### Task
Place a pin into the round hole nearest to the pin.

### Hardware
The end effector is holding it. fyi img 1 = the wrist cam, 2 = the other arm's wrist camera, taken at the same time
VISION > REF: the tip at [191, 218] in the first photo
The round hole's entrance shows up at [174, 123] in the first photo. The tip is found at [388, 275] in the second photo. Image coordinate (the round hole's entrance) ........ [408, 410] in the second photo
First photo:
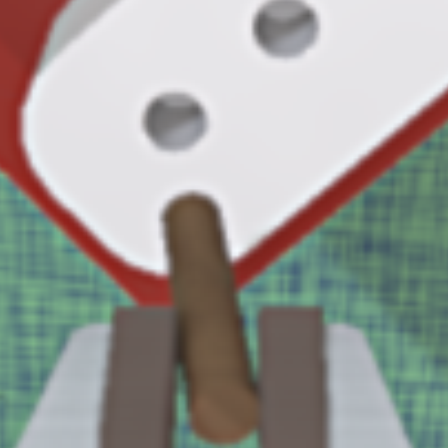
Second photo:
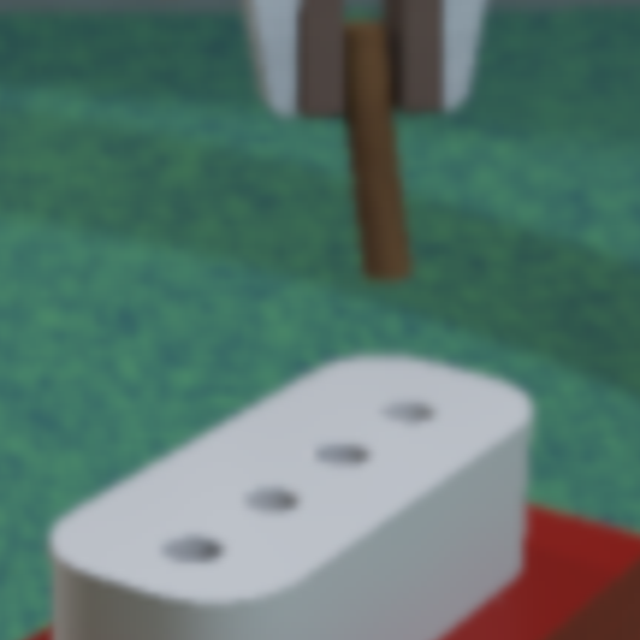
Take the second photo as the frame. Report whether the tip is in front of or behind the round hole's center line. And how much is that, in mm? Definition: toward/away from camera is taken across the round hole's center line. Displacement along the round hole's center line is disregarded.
behind, 2.2 mm
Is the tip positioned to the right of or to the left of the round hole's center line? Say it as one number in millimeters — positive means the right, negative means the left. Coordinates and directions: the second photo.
-2.9
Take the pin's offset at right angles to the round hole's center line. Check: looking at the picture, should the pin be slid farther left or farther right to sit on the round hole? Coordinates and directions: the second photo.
Farther right
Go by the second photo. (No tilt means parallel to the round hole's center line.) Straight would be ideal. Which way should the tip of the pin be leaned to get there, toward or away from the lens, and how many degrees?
Away from the lens, 5°
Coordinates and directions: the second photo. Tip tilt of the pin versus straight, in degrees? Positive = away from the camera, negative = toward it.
-5°
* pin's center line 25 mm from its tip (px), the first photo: [221, 392]
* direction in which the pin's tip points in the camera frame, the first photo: [-0.12, -0.45, 0.89]
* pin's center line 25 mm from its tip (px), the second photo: [361, 51]
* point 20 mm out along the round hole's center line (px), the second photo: [416, 242]
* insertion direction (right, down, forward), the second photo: [-0.08, 0.91, 0.40]
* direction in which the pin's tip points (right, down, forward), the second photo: [0.08, 0.94, 0.34]
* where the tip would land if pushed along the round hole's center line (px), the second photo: [383, 401]
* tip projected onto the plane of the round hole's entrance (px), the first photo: [196, 153]
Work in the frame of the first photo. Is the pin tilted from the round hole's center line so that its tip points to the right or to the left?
left
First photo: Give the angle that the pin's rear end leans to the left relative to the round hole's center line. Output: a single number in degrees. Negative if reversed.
-8
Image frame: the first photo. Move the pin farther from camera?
No
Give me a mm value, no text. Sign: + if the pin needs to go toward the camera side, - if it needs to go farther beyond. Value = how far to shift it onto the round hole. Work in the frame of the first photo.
2.8
